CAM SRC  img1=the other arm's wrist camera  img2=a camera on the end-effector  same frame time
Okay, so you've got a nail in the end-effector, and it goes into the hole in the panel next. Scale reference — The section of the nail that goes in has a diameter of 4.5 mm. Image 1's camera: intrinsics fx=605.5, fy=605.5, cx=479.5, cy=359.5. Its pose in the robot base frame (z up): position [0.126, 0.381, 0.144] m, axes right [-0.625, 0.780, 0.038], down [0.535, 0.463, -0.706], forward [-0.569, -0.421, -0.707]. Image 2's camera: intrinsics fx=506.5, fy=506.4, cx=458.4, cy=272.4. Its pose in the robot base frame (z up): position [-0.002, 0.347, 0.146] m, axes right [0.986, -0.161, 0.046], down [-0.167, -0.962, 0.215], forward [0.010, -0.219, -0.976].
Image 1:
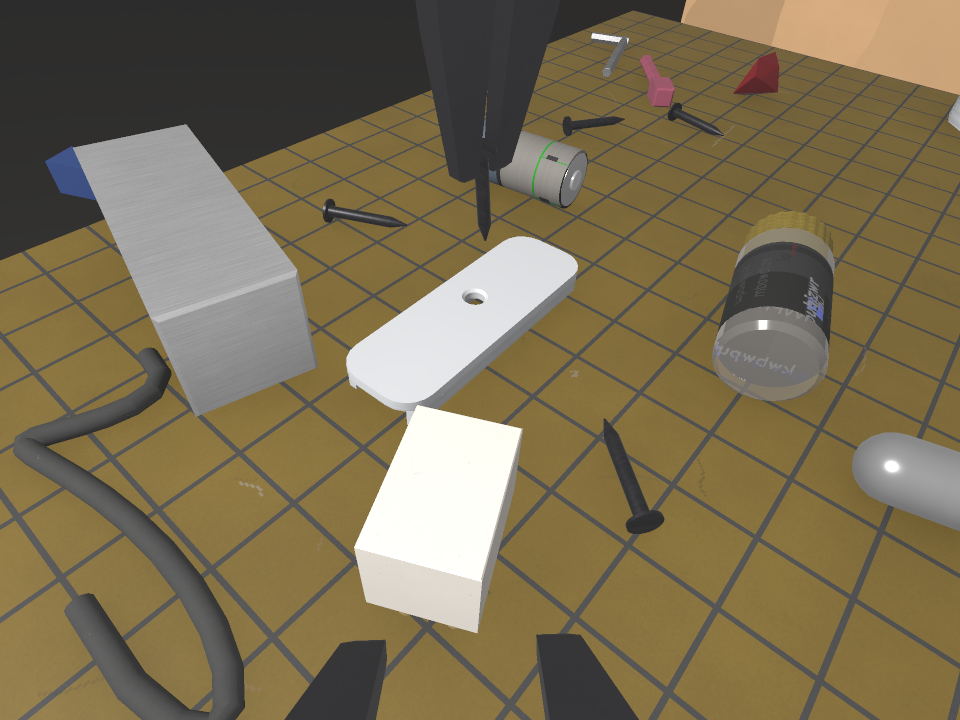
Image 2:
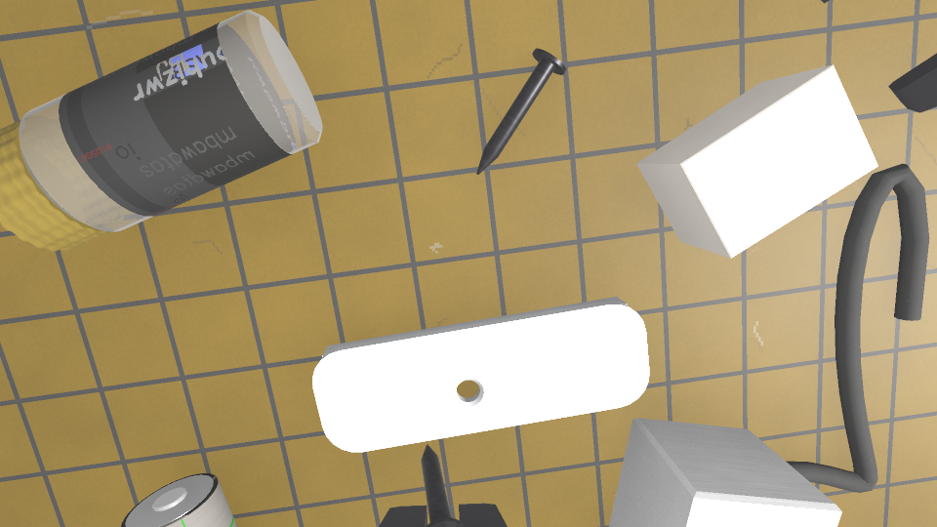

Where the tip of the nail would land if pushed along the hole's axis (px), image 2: (428, 420)
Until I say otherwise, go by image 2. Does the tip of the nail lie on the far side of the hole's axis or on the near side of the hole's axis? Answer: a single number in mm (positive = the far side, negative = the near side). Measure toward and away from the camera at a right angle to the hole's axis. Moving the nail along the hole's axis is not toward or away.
+7.9
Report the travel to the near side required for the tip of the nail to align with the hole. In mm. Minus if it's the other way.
+7.9
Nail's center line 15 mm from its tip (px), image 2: (433, 480)
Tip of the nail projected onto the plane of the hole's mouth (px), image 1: (483, 271)
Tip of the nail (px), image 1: (485, 240)
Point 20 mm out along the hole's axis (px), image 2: (473, 428)
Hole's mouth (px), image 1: (474, 296)
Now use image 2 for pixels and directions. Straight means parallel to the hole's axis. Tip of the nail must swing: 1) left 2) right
2
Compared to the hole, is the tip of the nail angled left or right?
Left.
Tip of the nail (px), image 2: (427, 445)
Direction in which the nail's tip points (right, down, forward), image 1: [0.05, 0.65, 0.75]
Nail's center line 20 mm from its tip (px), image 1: (482, 190)
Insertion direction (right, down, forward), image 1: [-0.04, 0.71, 0.71]
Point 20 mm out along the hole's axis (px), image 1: (477, 247)
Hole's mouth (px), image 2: (468, 392)
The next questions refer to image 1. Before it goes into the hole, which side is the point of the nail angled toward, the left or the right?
It's angled toward the right.
